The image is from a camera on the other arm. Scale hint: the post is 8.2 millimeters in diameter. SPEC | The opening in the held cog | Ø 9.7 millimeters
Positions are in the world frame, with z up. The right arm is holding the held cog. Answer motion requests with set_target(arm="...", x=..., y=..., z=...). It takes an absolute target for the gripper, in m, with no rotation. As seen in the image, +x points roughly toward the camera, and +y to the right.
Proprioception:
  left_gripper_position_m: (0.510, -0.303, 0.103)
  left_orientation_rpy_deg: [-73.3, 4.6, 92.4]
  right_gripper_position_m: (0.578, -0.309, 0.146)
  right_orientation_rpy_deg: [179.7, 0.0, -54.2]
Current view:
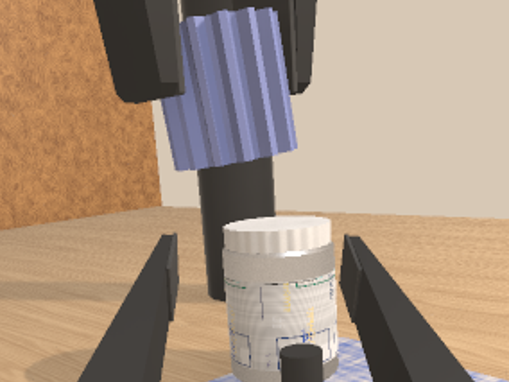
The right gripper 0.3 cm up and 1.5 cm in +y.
set_target(arm="right", x=0.578, y=-0.294, z=0.149)
